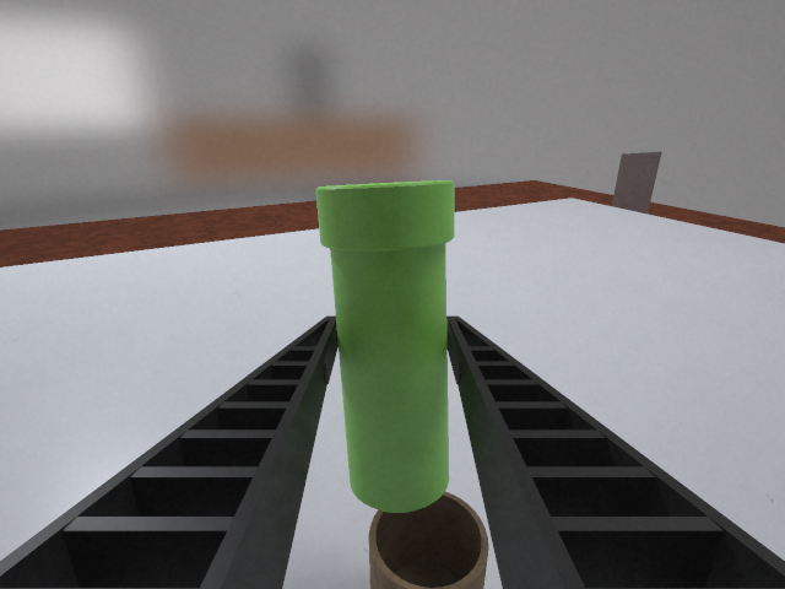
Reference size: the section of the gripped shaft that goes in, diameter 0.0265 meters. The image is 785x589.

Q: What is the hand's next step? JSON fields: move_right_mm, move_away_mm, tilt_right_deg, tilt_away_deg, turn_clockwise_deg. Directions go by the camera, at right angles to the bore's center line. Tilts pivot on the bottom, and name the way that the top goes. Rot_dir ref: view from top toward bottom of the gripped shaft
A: {"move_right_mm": 7.8, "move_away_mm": -8.7, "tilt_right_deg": 3, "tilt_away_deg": -8, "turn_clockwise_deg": 0}
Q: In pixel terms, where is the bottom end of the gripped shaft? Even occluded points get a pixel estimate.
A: [399, 482]
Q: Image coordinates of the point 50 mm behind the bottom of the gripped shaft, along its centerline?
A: [390, 302]
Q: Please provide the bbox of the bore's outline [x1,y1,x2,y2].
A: [375, 492, 481, 587]
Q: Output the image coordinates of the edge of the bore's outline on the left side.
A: [375, 531]
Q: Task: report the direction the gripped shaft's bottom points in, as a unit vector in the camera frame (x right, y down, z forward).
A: [0.05, 0.97, 0.26]
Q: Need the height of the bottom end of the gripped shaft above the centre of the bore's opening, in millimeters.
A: 8.2 mm
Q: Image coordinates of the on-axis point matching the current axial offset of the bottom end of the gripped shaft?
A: [429, 511]
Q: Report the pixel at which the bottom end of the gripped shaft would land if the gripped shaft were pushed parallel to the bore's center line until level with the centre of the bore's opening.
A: [399, 504]
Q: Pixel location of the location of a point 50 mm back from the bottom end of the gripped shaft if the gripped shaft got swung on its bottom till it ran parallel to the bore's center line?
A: [401, 313]
